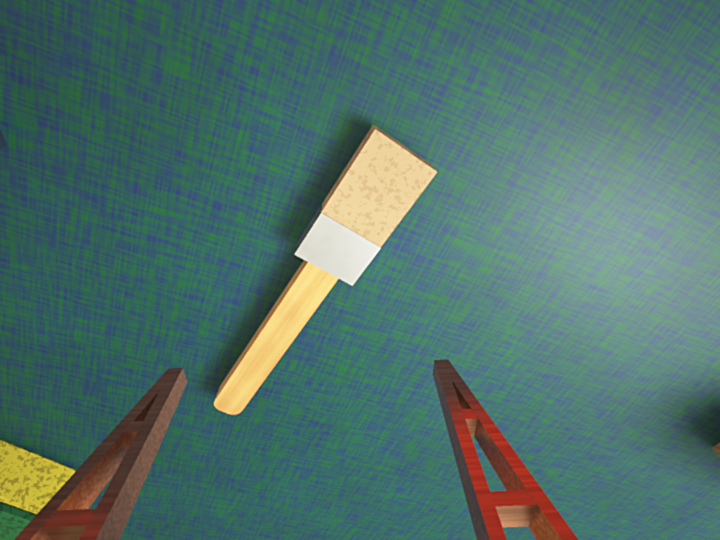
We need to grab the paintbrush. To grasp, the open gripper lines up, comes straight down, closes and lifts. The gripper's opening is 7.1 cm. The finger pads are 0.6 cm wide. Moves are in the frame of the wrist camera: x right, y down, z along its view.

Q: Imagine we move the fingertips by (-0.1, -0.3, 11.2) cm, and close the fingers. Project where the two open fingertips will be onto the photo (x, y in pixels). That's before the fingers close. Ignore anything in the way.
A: (269, 318) and (395, 314)

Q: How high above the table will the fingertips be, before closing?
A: 0.6 cm

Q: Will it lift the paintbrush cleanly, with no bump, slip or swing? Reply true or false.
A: false
